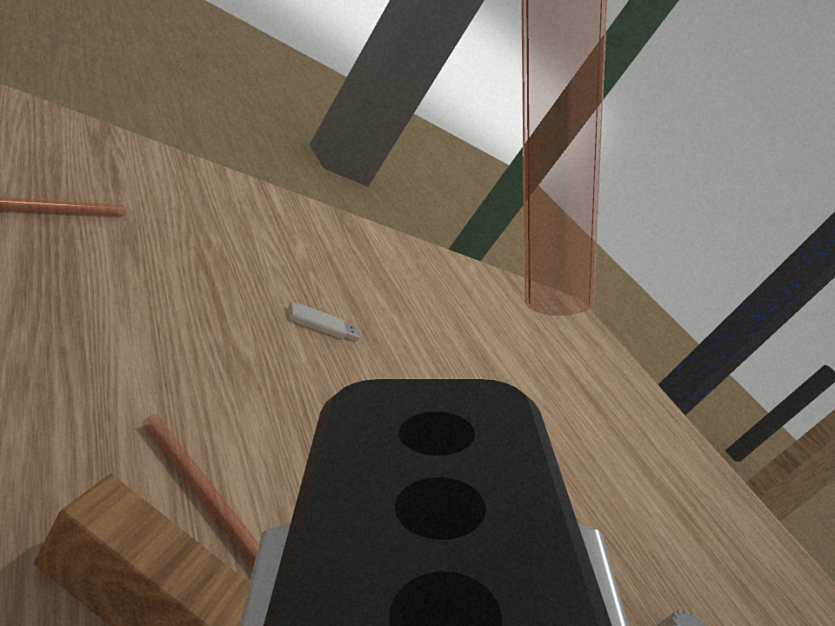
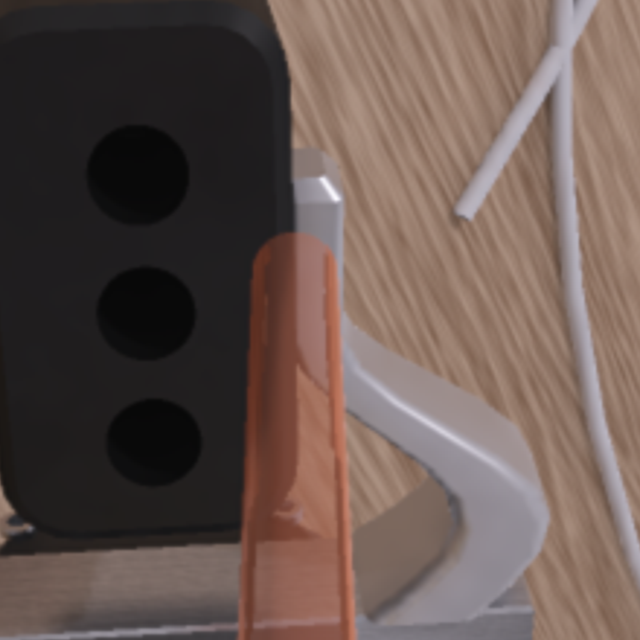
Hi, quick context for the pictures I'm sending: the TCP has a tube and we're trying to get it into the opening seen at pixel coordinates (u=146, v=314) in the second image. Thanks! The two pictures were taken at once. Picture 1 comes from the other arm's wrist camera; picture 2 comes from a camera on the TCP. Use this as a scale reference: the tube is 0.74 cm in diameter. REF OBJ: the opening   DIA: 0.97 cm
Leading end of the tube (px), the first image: (558, 300)
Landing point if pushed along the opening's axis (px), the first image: (544, 447)
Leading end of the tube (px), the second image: (295, 272)
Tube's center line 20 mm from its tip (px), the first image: (562, 110)
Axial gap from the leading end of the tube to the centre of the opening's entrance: 19.5 mm
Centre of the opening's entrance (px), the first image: (440, 506)
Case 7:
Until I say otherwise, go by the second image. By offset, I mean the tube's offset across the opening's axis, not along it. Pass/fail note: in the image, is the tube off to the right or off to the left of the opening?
Off to the right
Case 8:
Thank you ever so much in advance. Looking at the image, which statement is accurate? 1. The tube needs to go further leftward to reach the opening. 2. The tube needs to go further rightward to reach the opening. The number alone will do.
1
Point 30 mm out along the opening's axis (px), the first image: (445, 234)
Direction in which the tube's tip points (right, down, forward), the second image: [0.00, -0.55, 0.84]
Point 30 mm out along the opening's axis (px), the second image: (155, 440)
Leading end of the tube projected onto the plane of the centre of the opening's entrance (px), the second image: (277, 203)
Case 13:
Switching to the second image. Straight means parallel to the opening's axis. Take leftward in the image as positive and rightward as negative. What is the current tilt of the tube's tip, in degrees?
-5°
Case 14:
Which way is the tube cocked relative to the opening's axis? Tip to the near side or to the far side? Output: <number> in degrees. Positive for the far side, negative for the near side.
-2
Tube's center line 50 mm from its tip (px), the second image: (296, 559)
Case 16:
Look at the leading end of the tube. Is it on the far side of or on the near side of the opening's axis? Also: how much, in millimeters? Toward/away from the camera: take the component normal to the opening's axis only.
Near side, 9.0 mm
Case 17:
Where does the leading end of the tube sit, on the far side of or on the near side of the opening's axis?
Near side
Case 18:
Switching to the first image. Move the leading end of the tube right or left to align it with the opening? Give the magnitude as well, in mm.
Left, 11.3 mm
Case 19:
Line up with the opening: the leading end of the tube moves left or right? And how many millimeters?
Left, 11.3 mm
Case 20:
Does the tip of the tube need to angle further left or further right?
Further left
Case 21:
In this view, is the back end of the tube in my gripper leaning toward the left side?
Yes
